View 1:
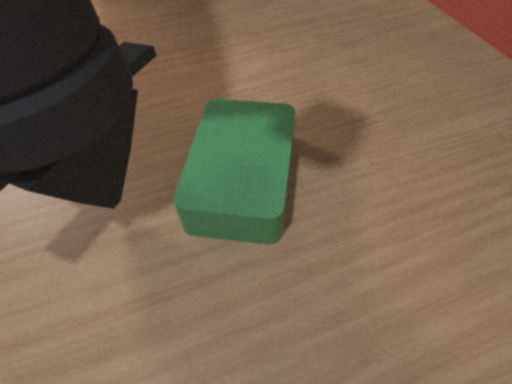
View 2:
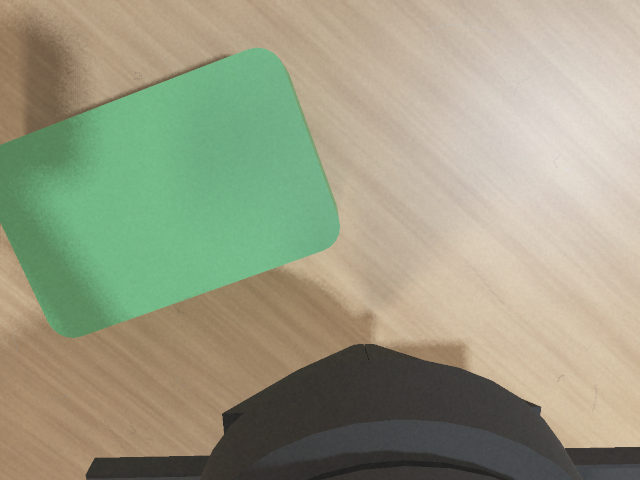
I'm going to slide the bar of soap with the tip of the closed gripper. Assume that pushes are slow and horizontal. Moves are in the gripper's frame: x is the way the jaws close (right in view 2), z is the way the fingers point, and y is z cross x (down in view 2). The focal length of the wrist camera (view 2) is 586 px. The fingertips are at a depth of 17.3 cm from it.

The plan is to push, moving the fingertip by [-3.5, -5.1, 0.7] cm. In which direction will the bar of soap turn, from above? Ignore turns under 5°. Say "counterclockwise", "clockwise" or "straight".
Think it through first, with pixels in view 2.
The push goes from [363, 360] to [236, 188].
In view 2, it goes mostly up.
The center of mass is at [172, 194].
The push's line passes right of the center of mass.
Pushing up, right of the center of mass, turns it counterclockwise.
Answer: counterclockwise
